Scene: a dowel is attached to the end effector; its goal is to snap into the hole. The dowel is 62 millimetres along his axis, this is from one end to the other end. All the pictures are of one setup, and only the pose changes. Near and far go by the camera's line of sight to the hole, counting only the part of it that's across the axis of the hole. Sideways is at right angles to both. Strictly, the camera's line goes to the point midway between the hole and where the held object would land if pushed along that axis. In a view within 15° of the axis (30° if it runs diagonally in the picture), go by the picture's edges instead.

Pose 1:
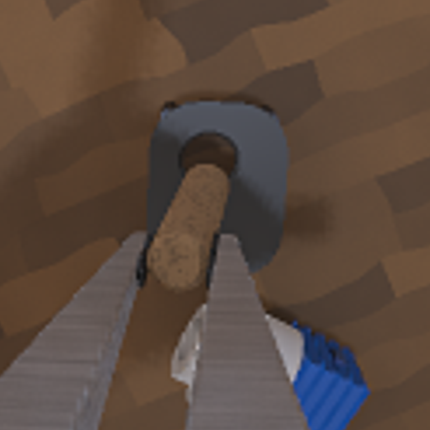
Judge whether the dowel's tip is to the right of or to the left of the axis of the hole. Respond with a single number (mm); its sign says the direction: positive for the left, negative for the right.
1
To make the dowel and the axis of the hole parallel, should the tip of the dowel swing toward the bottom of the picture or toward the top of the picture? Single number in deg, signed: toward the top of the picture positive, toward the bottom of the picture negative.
0
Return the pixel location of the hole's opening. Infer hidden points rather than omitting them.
[209, 161]
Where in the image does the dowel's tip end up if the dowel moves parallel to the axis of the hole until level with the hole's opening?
[205, 173]
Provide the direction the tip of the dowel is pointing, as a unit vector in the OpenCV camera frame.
[-0.01, -0.27, 0.96]

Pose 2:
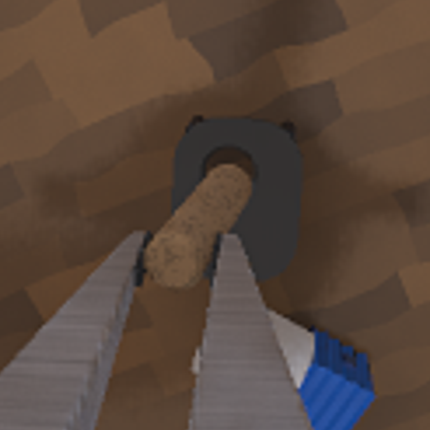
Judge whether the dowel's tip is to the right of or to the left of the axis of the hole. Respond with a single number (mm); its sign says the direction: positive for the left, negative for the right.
-2
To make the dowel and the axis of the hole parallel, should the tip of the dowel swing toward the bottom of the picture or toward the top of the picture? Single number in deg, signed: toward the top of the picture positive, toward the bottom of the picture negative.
1
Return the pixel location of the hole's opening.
[229, 173]
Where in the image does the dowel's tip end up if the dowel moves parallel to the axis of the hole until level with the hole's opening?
[236, 159]
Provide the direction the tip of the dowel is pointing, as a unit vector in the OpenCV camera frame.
[0.11, -0.26, 0.96]

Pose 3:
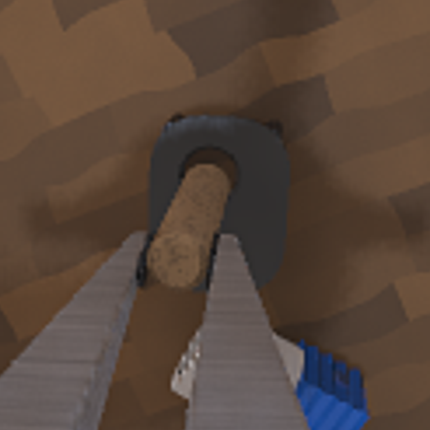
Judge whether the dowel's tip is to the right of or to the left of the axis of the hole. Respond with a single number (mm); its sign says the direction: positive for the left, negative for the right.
0
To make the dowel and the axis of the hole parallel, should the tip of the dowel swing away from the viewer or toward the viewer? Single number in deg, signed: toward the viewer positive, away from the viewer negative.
0
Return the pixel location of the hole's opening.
[210, 176]
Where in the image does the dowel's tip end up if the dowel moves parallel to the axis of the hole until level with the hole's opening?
[210, 176]
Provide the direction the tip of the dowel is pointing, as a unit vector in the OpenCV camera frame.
[-0.01, -0.27, 0.96]

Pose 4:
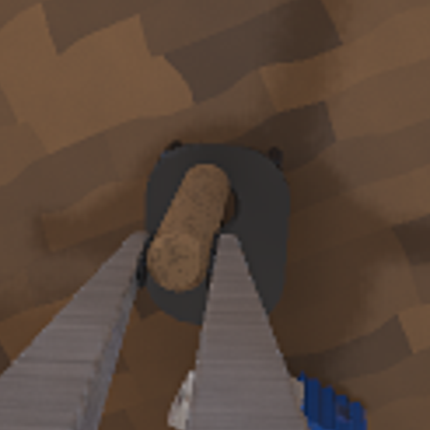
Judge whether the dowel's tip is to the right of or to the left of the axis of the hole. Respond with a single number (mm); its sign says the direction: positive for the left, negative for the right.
3
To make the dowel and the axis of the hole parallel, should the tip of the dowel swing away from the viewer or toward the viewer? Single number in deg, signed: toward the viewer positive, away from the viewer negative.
0
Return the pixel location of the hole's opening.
[207, 206]
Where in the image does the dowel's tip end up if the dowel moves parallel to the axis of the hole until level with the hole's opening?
[206, 184]
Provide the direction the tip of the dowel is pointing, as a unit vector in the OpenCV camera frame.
[-0.01, -0.27, 0.96]
